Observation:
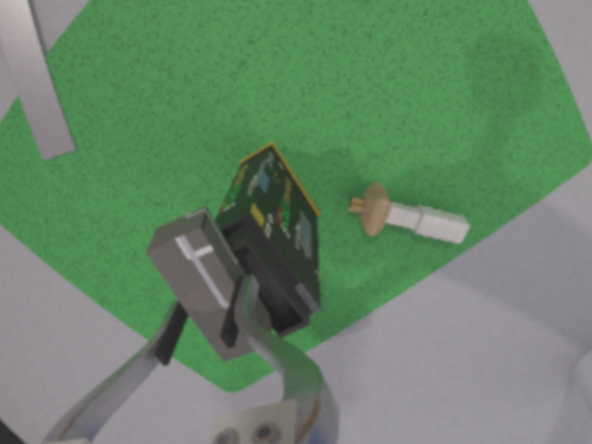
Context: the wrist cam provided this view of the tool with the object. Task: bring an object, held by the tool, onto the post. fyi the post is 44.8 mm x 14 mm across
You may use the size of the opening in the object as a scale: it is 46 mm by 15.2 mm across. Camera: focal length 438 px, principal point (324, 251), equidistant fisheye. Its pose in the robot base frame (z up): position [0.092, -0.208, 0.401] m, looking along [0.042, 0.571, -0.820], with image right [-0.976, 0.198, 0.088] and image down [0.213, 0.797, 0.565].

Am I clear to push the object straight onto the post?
Not yet. Tilt the object's rear end 6 degrees left, pivoting on its leading end. Turn it 9 degrees counterclockwise, as seen from its rear end. Shift the object 1.8 cm right and 0.8 cm away from the camera. Then push it straight on.
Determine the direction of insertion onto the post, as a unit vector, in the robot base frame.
[-0.04, 0.11, -0.99]
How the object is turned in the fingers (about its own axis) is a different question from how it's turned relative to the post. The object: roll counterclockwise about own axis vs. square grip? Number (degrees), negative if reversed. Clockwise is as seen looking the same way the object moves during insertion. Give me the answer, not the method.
0
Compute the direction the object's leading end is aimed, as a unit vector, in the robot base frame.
[0.05, 0.06, -1.00]
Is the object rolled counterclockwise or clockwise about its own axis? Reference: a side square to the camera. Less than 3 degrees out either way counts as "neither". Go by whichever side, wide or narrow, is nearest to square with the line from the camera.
counterclockwise
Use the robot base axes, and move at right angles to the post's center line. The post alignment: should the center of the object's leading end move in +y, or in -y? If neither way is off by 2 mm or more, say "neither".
+y
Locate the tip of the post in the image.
(263, 292)
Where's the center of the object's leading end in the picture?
(216, 275)
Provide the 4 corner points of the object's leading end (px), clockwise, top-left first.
(156, 227), (206, 204), (270, 316), (225, 333)
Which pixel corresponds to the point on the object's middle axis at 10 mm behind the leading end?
(213, 291)
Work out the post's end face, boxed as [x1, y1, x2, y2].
[212, 238, 309, 338]
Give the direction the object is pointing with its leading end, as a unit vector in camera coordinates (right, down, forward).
[-0.13, -0.50, 0.85]
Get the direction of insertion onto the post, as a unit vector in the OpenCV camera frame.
[-0.03, -0.48, 0.88]
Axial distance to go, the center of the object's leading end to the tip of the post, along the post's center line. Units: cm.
0.8 cm
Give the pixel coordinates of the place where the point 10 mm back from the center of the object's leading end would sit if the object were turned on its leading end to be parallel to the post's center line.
(210, 291)
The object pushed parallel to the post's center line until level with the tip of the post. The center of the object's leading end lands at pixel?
(220, 263)
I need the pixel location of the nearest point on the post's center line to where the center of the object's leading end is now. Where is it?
(261, 305)
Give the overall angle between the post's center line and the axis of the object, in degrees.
6
